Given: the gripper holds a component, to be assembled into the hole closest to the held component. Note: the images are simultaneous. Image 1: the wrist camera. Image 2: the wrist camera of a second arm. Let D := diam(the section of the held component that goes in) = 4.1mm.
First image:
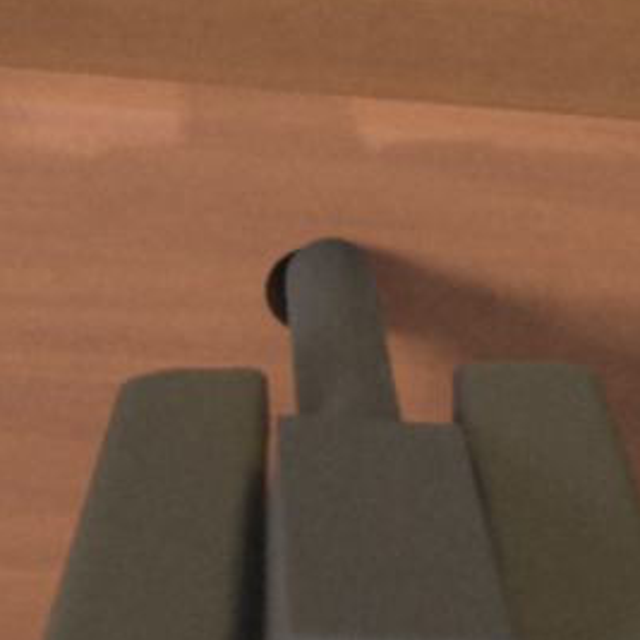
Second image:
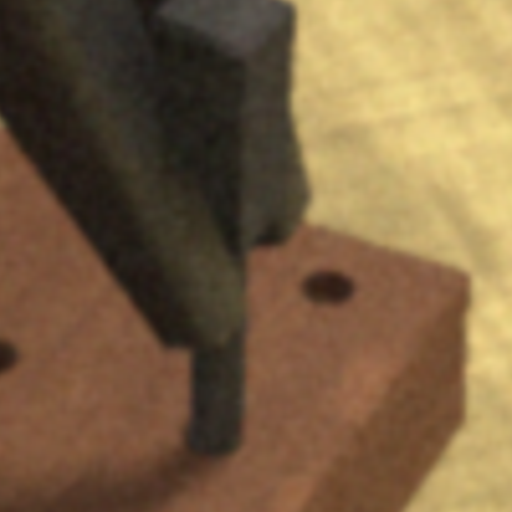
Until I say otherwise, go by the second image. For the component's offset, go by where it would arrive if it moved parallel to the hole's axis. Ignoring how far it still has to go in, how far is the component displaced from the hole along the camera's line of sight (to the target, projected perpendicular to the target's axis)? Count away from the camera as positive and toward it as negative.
-1 mm
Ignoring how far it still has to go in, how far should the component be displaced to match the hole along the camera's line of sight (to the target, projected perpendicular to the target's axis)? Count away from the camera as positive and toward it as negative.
+1 mm
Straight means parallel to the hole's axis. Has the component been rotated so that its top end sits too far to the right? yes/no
yes
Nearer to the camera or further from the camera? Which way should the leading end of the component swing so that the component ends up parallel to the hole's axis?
Nearer
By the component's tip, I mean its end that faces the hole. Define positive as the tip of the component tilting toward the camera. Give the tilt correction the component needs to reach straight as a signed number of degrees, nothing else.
6
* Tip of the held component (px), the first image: (330, 279)
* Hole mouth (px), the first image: (315, 291)
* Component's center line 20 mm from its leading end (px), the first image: (356, 472)
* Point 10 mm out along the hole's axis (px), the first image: (313, 402)
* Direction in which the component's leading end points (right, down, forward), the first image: [-0.08, -0.33, 0.94]
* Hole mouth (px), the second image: (210, 433)
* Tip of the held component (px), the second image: (216, 437)
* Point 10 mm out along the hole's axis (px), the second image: (200, 331)
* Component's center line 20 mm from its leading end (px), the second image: (219, 238)
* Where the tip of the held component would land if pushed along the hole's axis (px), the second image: (217, 441)
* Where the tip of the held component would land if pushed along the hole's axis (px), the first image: (330, 275)
